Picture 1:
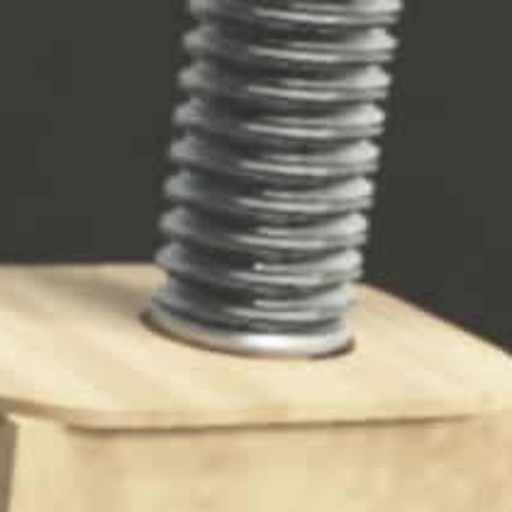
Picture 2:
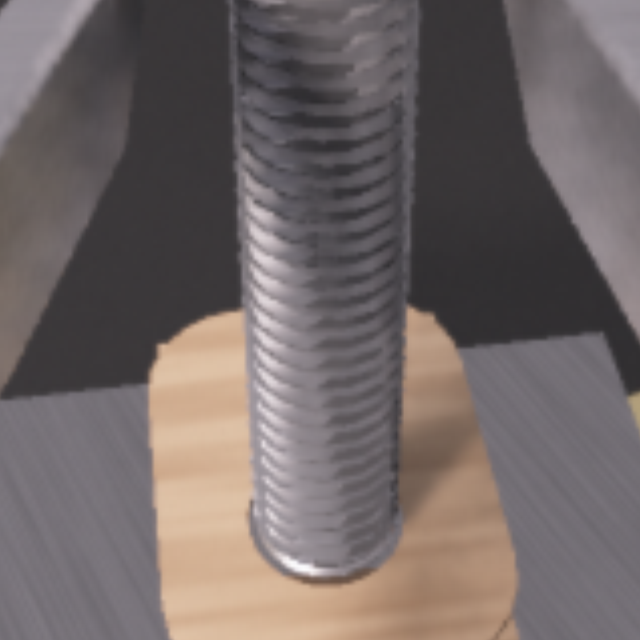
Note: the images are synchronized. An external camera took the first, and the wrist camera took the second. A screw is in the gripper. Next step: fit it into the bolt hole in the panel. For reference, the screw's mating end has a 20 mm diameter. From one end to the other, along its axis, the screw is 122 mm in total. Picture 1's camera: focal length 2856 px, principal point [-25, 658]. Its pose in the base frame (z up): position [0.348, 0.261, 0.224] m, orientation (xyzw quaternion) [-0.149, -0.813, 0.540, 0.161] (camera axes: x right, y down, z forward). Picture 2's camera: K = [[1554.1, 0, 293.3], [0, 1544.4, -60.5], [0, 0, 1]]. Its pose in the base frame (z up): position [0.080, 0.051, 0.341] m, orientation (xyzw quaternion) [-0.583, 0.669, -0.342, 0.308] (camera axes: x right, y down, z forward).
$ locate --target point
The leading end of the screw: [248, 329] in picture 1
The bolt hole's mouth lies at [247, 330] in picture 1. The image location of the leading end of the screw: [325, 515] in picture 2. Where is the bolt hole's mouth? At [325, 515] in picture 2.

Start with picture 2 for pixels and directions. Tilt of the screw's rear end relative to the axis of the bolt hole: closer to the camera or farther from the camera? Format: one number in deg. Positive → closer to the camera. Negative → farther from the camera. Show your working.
If it were straight, the screw would be seen about 34° from end-on
It's seen about 34° from end-on
Its rear end leans 34 - 34 = 0°
=> 0
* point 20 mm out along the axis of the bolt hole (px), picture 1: [276, 123]
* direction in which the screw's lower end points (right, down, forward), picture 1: [-0.10, 0.93, 0.37]
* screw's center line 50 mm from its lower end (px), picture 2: [324, 259]
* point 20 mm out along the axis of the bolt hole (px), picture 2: [325, 422]
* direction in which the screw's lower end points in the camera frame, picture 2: [0.01, 0.82, 0.58]
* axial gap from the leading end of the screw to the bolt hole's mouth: 0.1 mm
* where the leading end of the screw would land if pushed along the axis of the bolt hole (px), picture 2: [325, 516]
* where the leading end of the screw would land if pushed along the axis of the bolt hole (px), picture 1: [248, 330]
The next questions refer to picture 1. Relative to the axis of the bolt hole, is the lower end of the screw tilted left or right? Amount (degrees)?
0 degrees
